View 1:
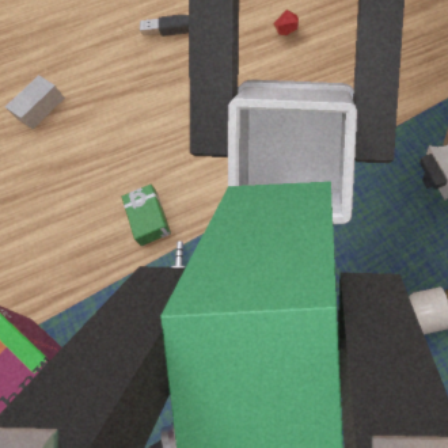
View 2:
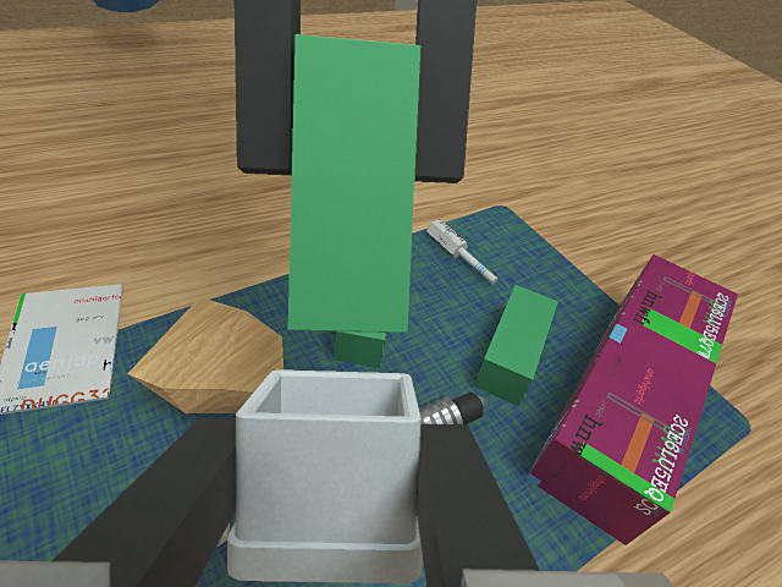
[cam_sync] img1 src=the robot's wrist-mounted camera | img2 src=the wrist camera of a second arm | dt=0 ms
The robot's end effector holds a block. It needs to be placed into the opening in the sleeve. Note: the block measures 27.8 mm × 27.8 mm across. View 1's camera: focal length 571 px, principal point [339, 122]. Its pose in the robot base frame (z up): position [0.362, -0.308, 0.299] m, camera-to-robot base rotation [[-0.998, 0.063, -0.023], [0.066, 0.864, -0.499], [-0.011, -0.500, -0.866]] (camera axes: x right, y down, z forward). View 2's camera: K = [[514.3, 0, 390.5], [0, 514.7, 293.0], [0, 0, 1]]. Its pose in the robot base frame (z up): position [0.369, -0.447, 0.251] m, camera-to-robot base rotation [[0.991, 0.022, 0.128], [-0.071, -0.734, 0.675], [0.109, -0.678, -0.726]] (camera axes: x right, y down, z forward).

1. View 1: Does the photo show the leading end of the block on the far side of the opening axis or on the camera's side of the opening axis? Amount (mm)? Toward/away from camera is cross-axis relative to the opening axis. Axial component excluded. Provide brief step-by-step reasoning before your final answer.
View 1: tip at [282, 231], opening at [291, 163]
View 2: tip at [346, 322], opening at [335, 391]
Let g be the gap along the axis, d the offset away from view 1's camera, and s the offset to the right in view 1
s ≈ 0.8 mm
In view 1 it looks 18.9 mm out along the axis: 0.27 g + 0.96 d - 0.01 s = 18.9
In view 2 it looks 17.4 mm out along the axis: 0.96 g + 0.28 d + 0.06 s = 17.4
Solving: g = 13.4 mm, d = 15.9 mm
=> 15.9 mm to the far side
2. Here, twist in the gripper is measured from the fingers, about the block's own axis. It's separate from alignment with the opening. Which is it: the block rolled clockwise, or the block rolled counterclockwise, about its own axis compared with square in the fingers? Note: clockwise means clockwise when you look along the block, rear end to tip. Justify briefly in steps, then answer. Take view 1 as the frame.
Across its tip, its midline runs from [232, 234] to [333, 229]
Square in the fingers, that would run from [232, 230] to [333, 233]
So it's rolled about 5° counterclockwise
=> Counterclockwise
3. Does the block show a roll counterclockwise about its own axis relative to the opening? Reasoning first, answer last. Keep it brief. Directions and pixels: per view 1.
Across its tip, its midline runs from [232, 234] to [333, 229]
Matched to the opening, that would run from [232, 230] to [333, 233]
So it's rolled about 5° counterclockwise
=> Yes
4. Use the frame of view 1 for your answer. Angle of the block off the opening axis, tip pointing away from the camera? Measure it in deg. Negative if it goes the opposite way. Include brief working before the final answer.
If it were straight, the block would be seen about 22° from end-on
It's seen about 23° from end-on
Its rear end leans 23 - 22 = 1° away from the camera, so its tip points towards the camera
=> -1
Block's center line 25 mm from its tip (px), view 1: [275, 273]
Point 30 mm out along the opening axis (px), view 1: [285, 196]
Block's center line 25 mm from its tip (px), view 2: [350, 225]
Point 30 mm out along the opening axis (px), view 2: [338, 261]
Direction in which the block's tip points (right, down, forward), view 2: [-0.04, 1.00, 0.09]
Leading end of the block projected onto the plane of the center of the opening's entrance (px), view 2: [345, 373]
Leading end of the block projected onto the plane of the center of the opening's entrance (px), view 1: [285, 214]
